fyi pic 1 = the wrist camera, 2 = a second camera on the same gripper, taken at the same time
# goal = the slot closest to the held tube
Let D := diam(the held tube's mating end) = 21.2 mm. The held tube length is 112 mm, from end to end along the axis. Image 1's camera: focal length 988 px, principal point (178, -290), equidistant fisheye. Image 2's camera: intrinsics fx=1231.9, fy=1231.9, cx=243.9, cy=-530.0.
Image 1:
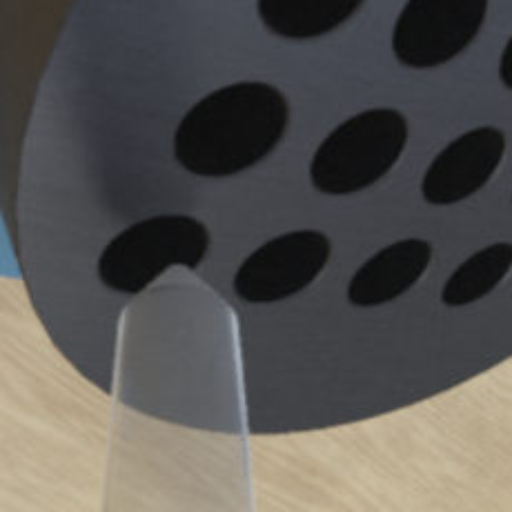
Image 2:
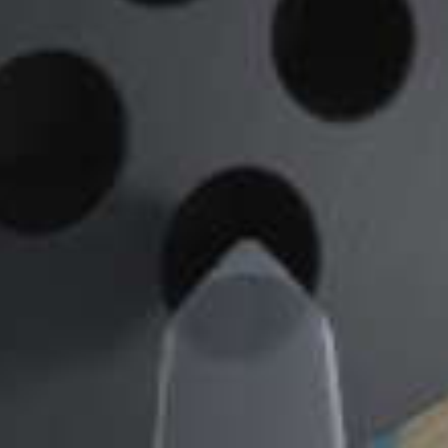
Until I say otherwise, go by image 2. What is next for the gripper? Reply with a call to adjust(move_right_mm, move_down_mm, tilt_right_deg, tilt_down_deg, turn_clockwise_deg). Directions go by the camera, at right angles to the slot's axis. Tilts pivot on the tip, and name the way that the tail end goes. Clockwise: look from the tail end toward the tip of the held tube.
adjust(1.4, 2.1, 16, -19, 0)
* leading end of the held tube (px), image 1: (178, 275)
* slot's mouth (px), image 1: (155, 257)
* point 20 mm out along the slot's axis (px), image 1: (191, 327)
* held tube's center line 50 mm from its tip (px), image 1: (178, 440)
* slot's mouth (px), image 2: (242, 261)
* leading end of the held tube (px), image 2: (248, 259)
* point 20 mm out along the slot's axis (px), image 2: (288, 303)
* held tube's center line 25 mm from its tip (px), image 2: (249, 395)
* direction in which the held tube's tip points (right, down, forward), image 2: [0.00, 0.00, 1.00]
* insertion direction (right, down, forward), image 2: [-0.30, 0.31, 0.90]
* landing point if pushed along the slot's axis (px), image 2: (233, 245)
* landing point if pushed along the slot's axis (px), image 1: (165, 250)
